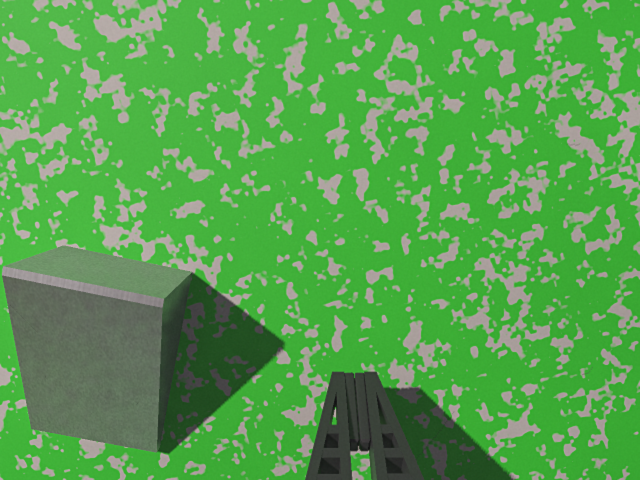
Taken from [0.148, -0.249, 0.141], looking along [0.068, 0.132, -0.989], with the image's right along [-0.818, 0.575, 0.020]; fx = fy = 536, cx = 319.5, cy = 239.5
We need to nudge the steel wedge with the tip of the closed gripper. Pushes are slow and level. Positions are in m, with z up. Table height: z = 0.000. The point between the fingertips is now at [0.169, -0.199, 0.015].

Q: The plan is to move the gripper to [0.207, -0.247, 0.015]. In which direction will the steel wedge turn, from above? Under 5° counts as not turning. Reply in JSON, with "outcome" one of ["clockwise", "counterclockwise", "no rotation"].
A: {"outcome": "counterclockwise"}

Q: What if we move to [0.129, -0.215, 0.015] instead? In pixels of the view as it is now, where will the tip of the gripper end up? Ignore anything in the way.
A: [453, 232]
